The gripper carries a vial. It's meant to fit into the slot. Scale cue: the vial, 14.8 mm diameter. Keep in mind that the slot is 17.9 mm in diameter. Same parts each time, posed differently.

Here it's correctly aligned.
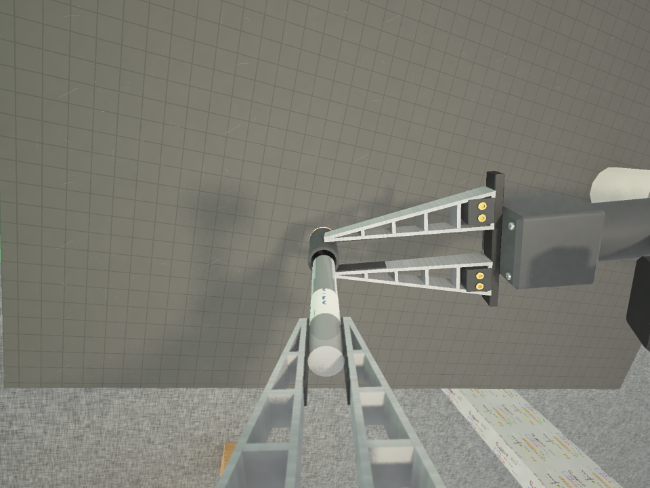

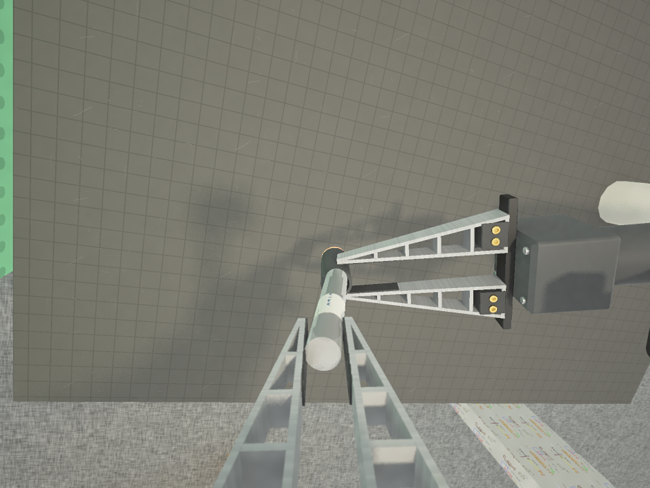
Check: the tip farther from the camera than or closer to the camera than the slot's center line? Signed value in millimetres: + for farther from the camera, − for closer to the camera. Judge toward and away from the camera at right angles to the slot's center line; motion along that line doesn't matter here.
-4.8

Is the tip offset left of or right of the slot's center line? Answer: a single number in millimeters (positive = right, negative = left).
0.4
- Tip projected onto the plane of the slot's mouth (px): (336, 277)

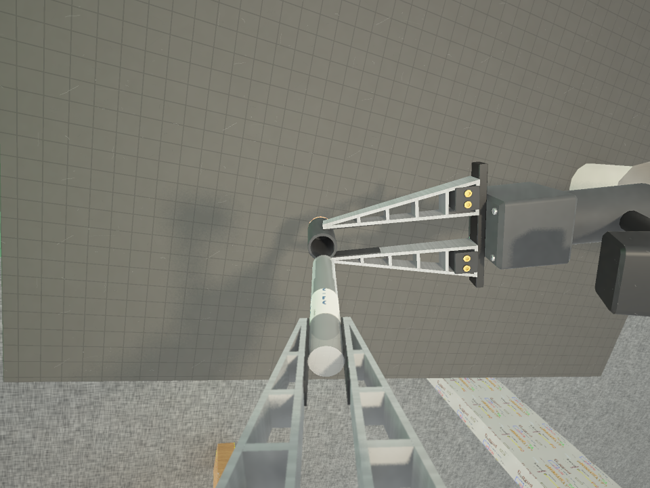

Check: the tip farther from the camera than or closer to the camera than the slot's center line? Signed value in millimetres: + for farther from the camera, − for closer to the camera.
3.8

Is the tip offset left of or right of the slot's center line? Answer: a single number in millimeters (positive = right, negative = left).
-0.6
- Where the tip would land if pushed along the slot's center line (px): (322, 252)

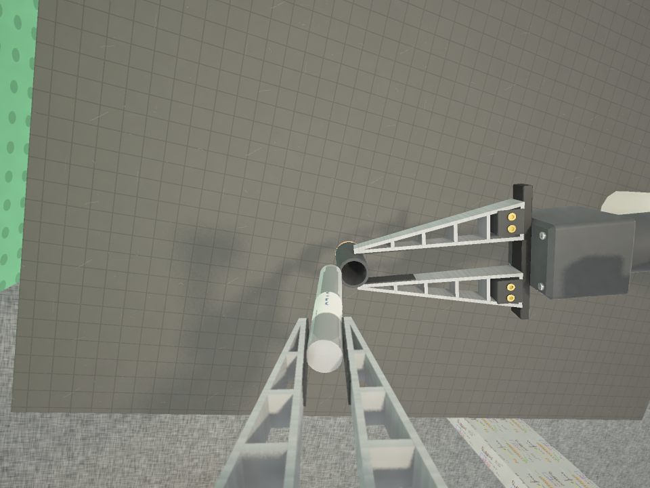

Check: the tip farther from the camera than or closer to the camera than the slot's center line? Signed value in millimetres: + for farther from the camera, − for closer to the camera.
-3.3

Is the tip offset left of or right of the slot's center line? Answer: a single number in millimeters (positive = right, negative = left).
-15.7
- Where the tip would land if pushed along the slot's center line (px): (330, 272)

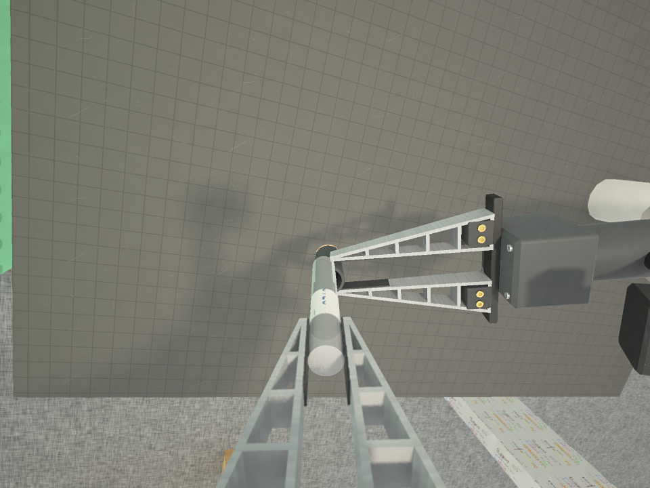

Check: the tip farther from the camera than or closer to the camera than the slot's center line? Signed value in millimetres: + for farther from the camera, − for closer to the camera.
-15.6

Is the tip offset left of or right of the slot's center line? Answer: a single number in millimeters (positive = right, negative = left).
-3.6
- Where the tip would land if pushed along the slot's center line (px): (323, 260)

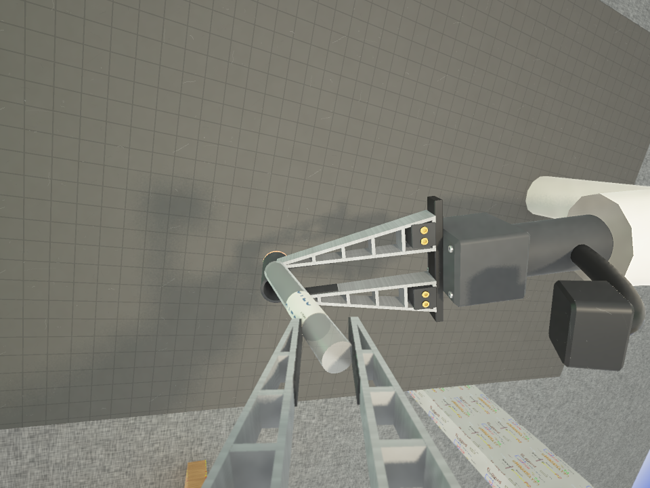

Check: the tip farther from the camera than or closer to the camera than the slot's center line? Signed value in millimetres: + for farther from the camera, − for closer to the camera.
-16.8

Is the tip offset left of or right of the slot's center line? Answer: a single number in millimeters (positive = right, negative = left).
-0.9
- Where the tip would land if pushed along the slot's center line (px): (275, 266)

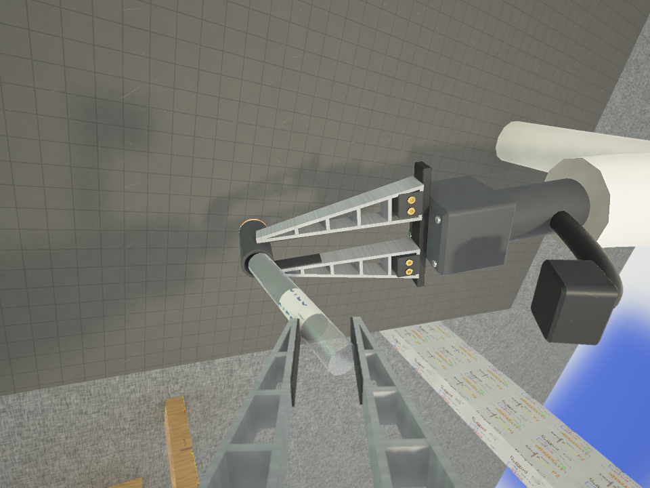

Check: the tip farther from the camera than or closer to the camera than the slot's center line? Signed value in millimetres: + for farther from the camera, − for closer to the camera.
-4.1

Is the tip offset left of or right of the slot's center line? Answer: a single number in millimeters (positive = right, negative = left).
0.8
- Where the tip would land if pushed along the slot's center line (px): (258, 259)

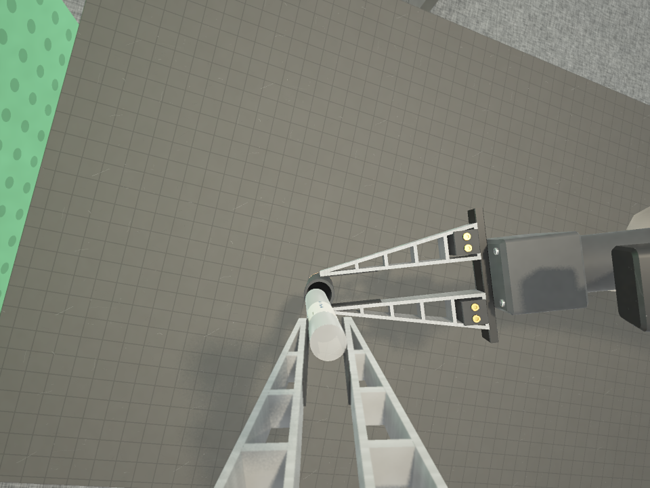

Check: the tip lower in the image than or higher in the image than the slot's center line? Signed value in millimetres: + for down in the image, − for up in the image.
2.5

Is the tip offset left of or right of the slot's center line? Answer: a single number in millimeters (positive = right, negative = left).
-2.1
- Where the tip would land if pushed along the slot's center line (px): (316, 297)
